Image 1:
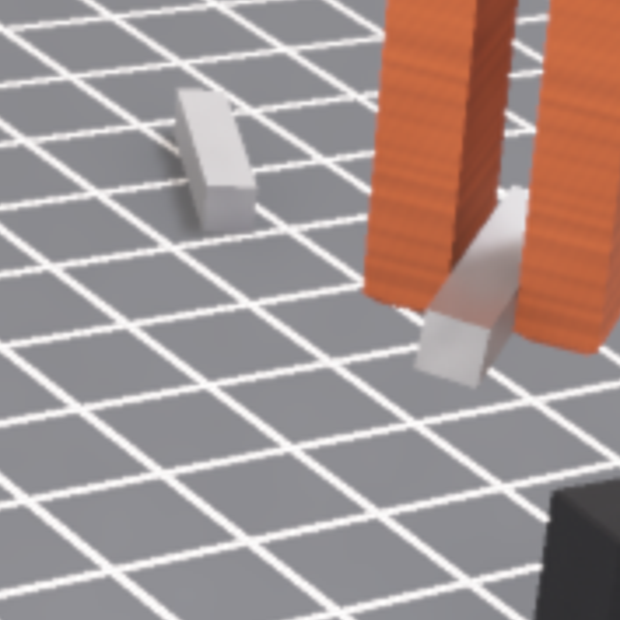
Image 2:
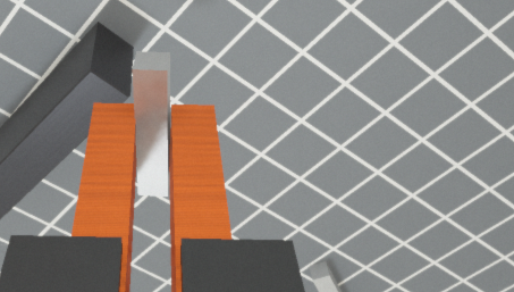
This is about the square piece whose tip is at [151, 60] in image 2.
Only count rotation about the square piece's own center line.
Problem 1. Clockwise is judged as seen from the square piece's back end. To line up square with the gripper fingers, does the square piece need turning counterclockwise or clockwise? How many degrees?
Clockwise, 5°
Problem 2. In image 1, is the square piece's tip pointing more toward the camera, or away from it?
Toward
